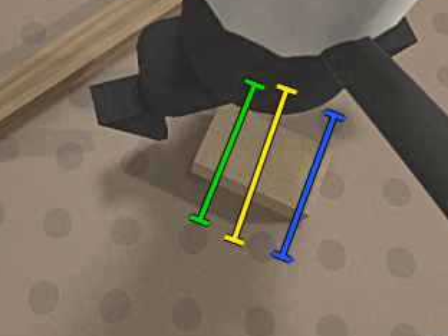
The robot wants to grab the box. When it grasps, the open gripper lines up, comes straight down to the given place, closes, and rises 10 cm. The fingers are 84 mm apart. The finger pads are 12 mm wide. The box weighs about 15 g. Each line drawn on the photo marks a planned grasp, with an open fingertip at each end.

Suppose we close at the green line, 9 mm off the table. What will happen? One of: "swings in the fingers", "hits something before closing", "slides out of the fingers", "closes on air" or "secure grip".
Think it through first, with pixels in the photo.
Open fingertips: (199, 220) and (254, 84)
Way in: clear.
The fingers overlap it by 16 mm from their tips.
Width at the pads: 37 mm
Once gripped, the pads press on it head-on.
Weight: about 15 g
Center of mass: (260, 161), 18 mm horizontally from the middle of where it's gripped
The pads can hold that.
Answer: secure grip
